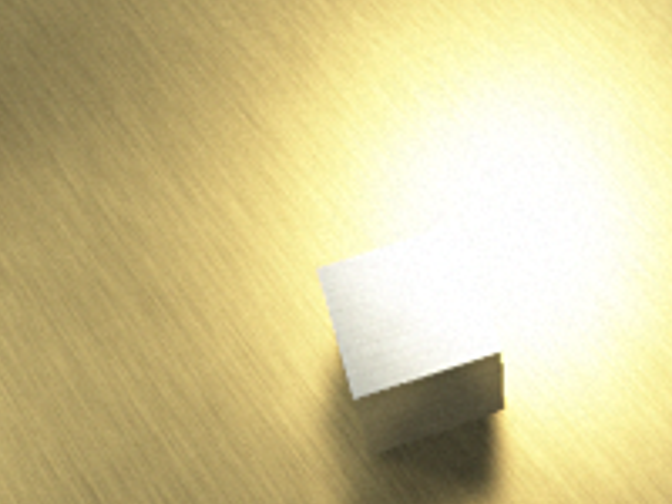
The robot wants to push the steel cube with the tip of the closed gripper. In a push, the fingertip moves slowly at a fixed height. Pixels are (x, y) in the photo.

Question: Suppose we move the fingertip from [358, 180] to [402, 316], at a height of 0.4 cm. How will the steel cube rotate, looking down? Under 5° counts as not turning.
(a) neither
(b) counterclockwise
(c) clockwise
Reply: a
